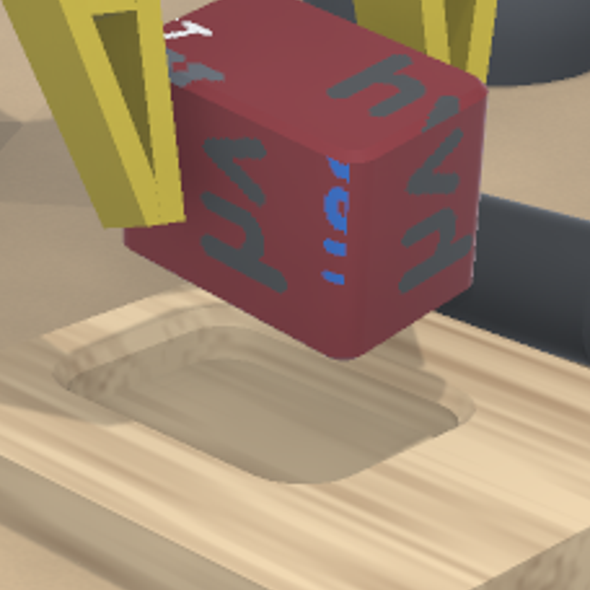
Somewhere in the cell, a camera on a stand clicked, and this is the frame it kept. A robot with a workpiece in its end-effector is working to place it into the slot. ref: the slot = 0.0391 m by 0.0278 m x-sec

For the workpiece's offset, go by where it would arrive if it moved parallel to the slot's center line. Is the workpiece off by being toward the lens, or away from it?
Away from the lens, 3.9 mm.
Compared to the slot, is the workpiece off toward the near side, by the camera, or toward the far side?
Toward the far side, 3.9 mm.
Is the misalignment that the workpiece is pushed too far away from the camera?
Yes
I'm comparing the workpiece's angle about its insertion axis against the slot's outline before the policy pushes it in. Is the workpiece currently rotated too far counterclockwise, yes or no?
Yes.
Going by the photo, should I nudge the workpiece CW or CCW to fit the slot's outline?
Nudge it 2° CW.
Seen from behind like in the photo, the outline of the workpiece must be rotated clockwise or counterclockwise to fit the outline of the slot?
clockwise
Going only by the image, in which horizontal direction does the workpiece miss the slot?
Rightward
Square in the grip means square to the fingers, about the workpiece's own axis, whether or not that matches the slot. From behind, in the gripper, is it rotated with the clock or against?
against
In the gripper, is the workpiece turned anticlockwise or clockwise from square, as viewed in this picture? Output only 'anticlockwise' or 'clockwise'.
anticlockwise
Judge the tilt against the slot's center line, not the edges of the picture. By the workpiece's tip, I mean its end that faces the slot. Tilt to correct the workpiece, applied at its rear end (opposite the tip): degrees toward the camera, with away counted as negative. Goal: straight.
-12°
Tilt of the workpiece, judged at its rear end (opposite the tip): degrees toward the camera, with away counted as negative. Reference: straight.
12°
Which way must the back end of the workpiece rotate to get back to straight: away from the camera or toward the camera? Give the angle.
Away from the camera, 12°
